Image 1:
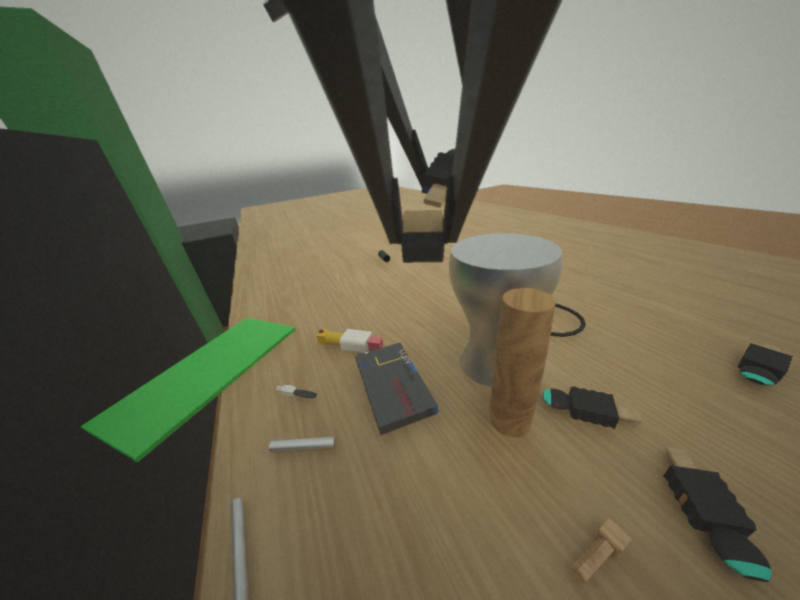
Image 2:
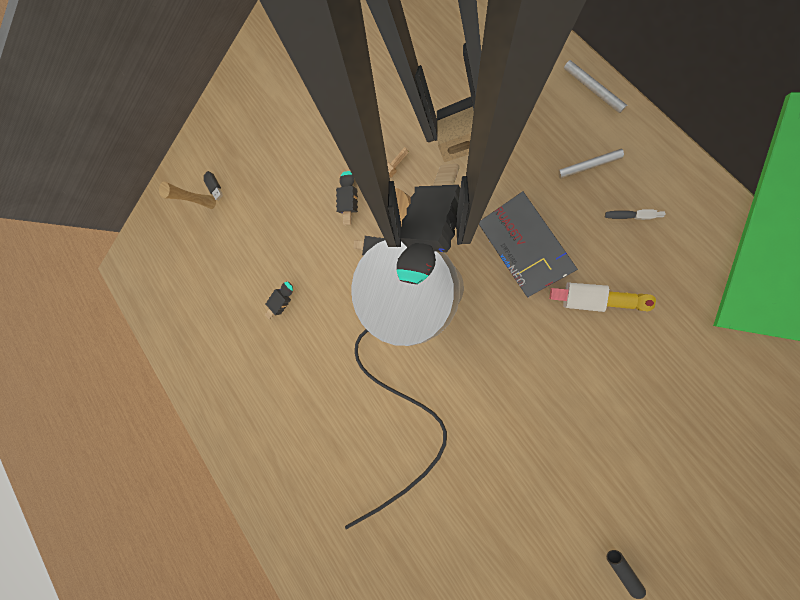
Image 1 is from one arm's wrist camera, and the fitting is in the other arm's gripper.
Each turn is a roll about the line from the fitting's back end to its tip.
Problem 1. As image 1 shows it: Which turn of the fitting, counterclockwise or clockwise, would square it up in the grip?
Counterclockwise

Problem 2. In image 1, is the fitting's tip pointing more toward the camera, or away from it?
Toward

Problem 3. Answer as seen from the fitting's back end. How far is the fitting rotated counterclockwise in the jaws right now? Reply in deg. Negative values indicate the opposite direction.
24.0

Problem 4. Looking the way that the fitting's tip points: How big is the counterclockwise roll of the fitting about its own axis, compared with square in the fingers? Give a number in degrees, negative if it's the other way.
24.0
